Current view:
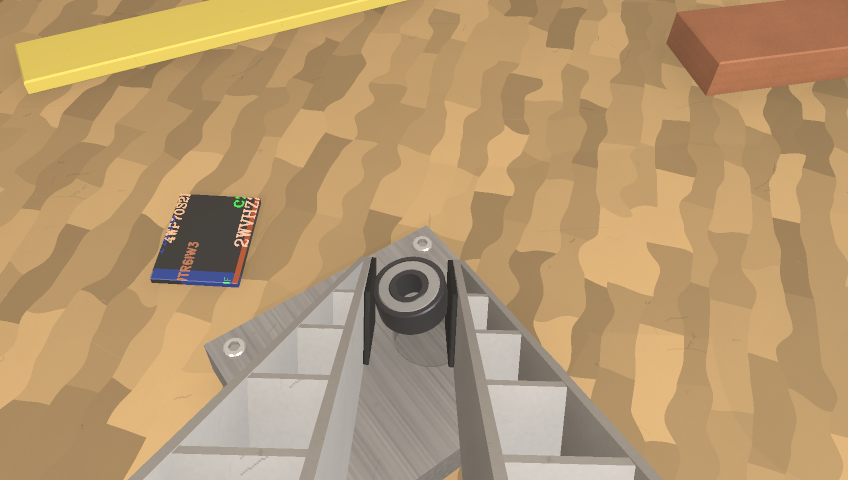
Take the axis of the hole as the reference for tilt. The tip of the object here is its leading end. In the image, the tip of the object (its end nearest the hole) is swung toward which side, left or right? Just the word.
right

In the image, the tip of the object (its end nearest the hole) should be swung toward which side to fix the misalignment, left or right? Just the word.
left

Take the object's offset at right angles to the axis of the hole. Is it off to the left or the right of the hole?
left

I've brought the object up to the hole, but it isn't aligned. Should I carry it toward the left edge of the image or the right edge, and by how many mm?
The right edge, 4 mm

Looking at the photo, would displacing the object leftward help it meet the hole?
No

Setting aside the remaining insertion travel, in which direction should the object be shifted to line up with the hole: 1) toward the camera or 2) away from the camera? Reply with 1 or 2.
1

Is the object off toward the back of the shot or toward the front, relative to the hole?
Toward the back

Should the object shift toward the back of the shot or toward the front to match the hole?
Toward the front
